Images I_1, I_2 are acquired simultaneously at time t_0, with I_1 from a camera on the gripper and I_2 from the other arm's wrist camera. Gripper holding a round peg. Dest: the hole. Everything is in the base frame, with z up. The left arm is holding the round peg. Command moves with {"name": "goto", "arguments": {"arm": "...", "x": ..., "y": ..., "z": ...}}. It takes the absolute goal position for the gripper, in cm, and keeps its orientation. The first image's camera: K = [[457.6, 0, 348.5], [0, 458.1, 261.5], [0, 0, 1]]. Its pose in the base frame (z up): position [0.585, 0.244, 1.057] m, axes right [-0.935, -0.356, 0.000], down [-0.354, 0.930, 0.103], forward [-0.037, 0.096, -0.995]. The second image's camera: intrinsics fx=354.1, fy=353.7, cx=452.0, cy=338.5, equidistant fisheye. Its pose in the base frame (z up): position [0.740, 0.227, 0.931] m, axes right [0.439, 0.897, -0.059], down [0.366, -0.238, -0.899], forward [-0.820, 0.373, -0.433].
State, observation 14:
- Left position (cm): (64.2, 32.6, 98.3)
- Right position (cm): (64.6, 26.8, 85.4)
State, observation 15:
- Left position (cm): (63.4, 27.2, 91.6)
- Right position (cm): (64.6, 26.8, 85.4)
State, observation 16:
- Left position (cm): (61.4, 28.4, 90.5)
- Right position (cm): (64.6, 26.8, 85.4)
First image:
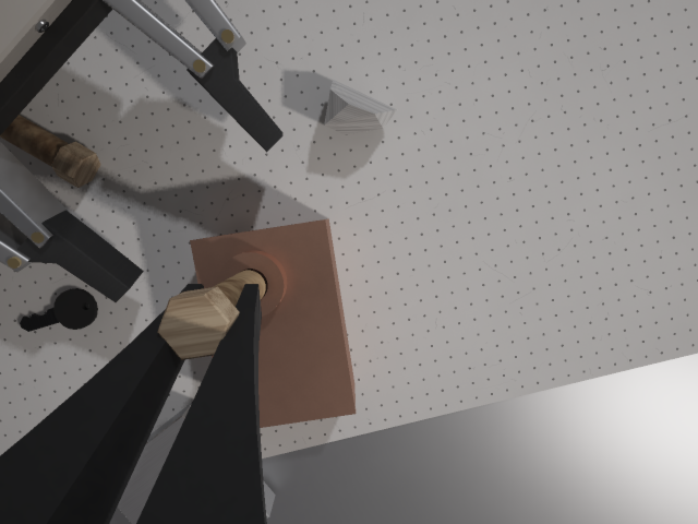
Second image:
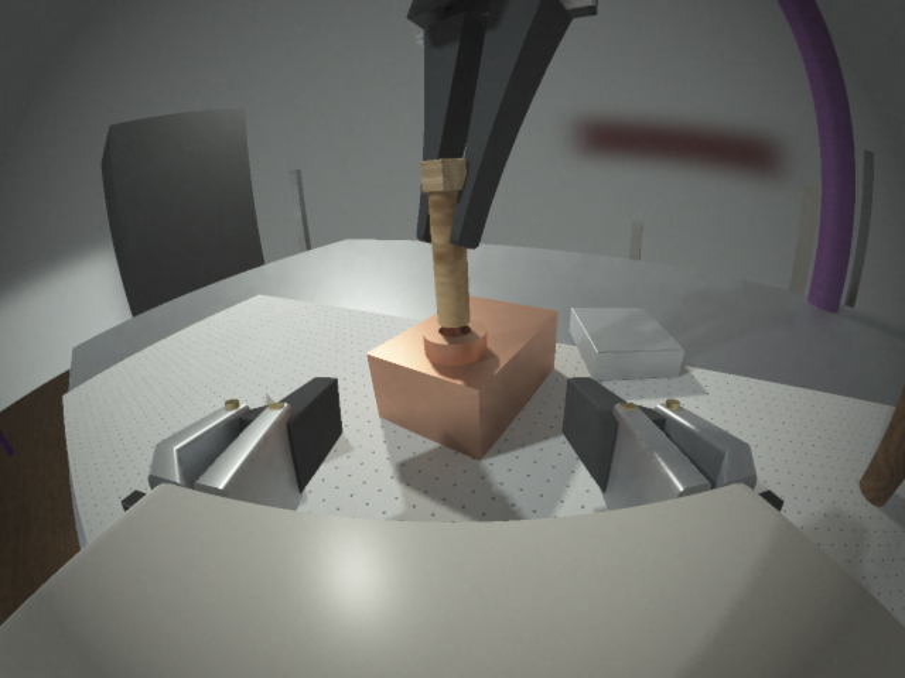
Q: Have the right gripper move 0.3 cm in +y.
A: {"name": "goto", "arguments": {"arm": "right", "x": 64.6, "y": 27.1, "z": 85.4}}
